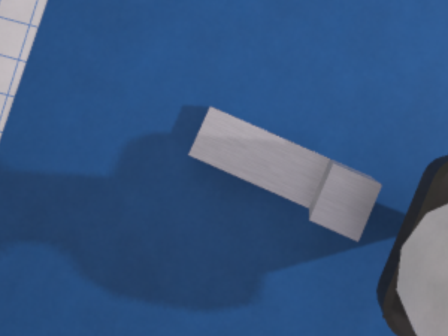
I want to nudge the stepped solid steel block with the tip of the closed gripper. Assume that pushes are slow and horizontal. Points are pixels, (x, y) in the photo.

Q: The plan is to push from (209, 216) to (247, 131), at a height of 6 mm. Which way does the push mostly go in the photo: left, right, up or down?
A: up

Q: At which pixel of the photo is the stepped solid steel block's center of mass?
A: (314, 182)

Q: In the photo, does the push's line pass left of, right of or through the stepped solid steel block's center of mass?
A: Left of it

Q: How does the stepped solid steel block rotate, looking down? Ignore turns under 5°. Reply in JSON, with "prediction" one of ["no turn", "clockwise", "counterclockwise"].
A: {"prediction": "clockwise"}
